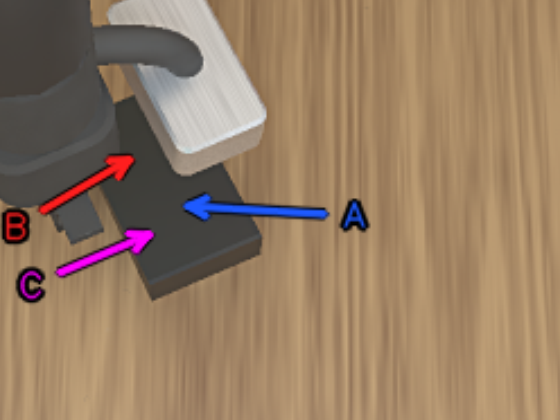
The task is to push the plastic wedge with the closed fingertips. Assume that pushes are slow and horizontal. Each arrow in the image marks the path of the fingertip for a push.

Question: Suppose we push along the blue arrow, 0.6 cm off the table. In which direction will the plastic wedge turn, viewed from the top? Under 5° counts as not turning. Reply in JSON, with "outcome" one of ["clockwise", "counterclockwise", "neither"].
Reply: {"outcome": "neither"}
